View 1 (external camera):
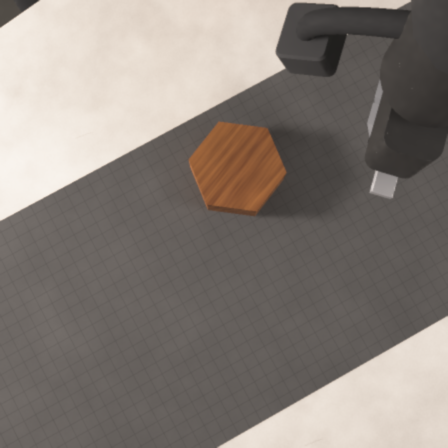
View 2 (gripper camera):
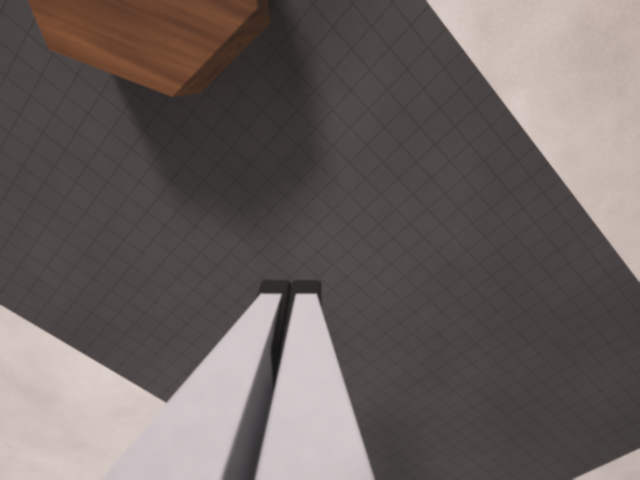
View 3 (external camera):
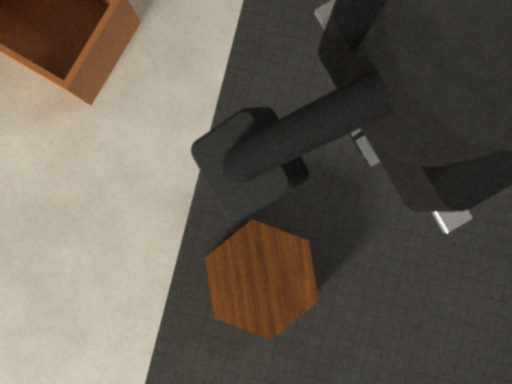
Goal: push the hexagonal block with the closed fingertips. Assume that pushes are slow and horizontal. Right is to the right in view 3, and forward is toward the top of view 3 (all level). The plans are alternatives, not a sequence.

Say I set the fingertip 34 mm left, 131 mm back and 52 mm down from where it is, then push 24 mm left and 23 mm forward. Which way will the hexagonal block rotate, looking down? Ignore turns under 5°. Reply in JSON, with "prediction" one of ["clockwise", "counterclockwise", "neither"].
{"prediction": "clockwise"}

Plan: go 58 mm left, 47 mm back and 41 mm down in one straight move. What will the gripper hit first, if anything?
The hexagonal block

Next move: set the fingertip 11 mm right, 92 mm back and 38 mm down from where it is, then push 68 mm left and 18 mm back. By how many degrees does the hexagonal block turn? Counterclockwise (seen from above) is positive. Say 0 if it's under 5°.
-39

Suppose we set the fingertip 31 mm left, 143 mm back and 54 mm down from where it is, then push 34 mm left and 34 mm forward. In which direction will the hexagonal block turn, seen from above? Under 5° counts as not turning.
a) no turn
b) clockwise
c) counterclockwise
b

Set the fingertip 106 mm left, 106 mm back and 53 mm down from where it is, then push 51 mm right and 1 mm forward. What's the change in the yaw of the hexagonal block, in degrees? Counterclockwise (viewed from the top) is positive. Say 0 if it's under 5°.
37

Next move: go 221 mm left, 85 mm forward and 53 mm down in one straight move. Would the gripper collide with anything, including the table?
Yes.

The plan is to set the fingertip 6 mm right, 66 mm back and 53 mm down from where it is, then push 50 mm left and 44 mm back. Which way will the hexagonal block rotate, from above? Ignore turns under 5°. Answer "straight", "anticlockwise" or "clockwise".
clockwise

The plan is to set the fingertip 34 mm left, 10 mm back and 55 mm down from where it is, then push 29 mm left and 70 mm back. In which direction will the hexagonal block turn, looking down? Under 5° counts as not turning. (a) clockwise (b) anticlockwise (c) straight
b

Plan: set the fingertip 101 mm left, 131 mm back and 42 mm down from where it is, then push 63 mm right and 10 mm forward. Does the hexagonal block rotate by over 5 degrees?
Yes.

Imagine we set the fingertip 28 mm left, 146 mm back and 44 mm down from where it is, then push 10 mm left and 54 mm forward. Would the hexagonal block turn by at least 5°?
Yes

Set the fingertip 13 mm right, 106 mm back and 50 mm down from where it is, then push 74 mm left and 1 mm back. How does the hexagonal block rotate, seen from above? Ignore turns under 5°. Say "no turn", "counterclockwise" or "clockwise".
clockwise

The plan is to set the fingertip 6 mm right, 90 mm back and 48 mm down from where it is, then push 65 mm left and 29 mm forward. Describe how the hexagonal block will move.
It slides, and turns counterclockwise by about 35° (seen from above).
